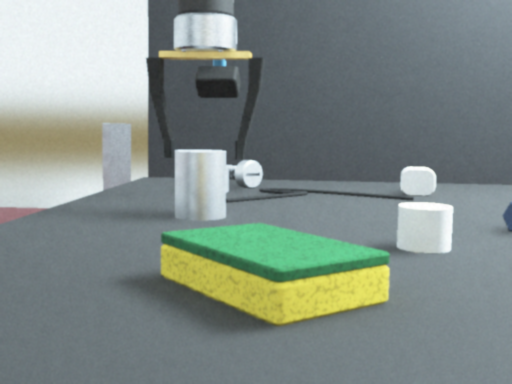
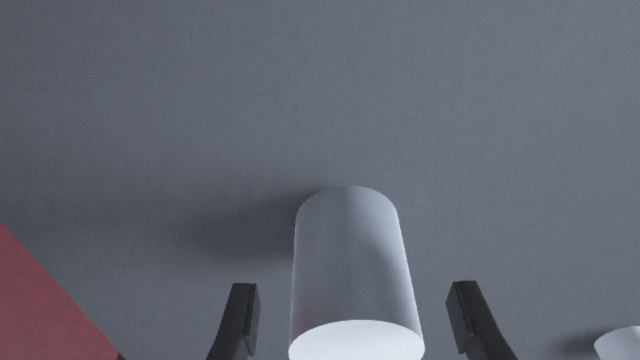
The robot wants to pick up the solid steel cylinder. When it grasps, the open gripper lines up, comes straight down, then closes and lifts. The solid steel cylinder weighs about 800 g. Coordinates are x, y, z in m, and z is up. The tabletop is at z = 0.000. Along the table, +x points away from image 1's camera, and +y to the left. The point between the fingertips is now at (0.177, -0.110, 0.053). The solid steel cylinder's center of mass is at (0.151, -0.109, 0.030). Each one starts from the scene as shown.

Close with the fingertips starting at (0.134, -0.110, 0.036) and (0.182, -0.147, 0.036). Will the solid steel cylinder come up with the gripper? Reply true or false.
false

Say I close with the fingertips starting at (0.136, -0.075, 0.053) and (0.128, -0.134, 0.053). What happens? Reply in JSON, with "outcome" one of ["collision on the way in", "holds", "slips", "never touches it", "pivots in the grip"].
{"outcome": "slips"}

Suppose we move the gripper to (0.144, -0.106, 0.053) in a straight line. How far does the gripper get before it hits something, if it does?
All the way

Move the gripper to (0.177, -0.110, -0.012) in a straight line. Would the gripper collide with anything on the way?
Yes

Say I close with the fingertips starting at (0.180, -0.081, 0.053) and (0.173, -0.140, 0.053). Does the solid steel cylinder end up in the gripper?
No.

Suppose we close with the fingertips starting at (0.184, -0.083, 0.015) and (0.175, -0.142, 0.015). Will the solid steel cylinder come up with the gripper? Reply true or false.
false
